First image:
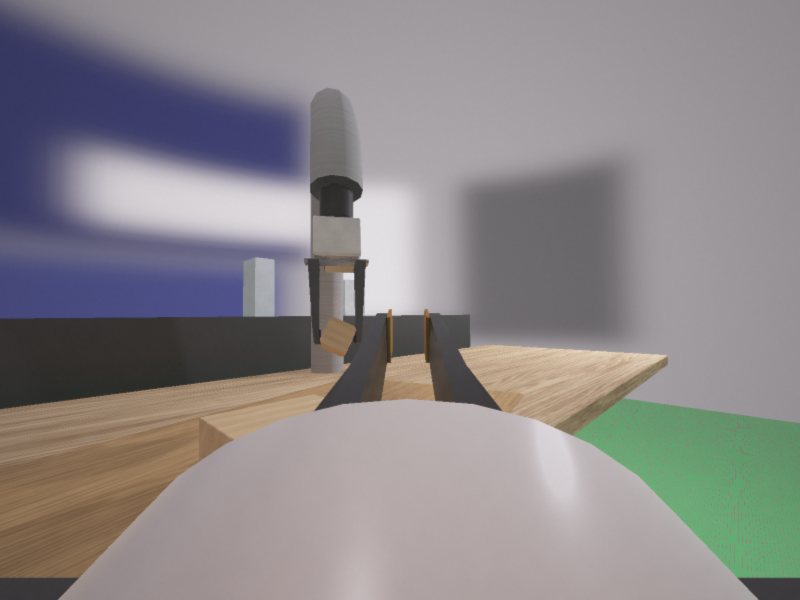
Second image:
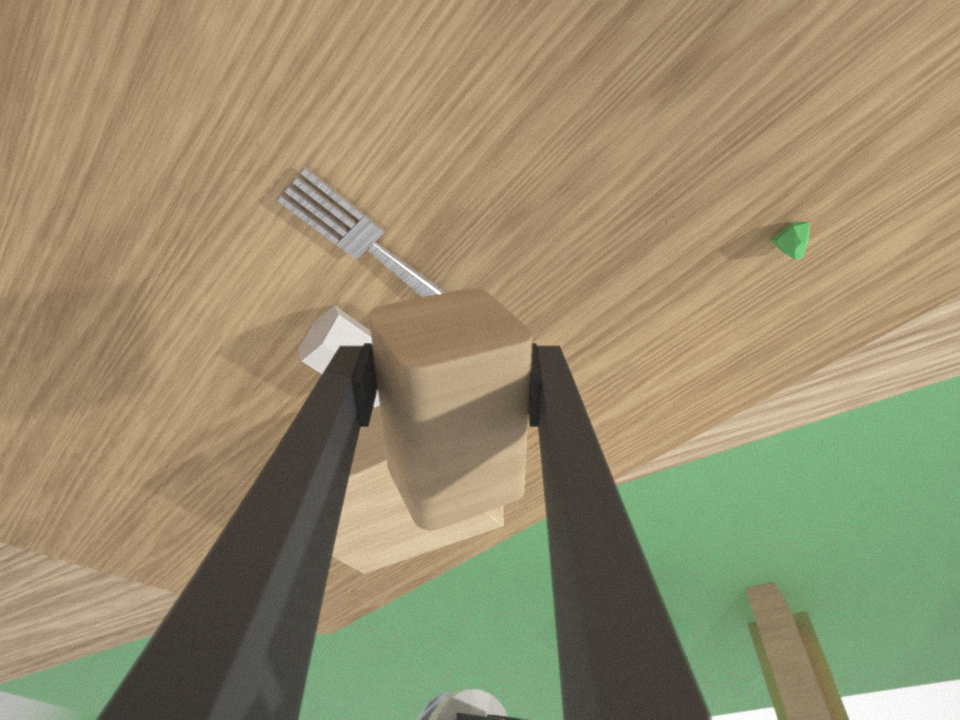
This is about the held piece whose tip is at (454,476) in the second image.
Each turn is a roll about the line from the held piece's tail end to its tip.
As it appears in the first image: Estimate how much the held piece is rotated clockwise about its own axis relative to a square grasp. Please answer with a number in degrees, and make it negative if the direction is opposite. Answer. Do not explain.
26
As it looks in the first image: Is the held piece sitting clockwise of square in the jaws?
yes
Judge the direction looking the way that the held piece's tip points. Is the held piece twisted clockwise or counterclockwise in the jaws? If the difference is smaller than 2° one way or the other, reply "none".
counterclockwise
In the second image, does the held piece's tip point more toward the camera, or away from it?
away
